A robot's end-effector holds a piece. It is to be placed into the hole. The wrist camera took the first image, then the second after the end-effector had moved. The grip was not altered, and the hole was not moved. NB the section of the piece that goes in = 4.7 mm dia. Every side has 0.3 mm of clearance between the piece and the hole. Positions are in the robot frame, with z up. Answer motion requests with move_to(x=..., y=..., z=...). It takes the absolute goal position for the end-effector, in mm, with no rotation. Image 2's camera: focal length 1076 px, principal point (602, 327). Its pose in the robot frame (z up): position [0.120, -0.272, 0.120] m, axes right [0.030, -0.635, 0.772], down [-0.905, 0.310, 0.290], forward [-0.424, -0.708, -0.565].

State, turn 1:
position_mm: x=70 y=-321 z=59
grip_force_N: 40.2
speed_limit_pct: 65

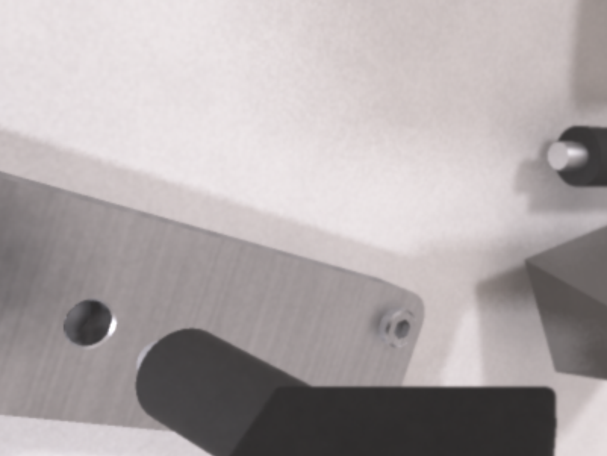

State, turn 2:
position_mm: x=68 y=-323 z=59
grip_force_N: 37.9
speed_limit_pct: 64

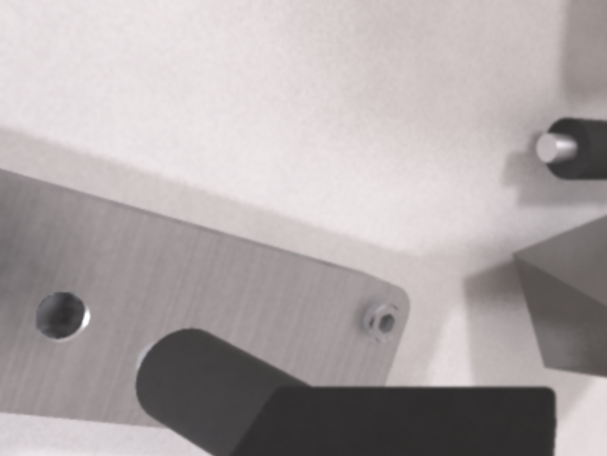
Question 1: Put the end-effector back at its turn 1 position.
move_to(x=70, y=-321, z=59)

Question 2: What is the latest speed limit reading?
64%

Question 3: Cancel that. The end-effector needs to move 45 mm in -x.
move_to(x=23, y=-323, z=59)
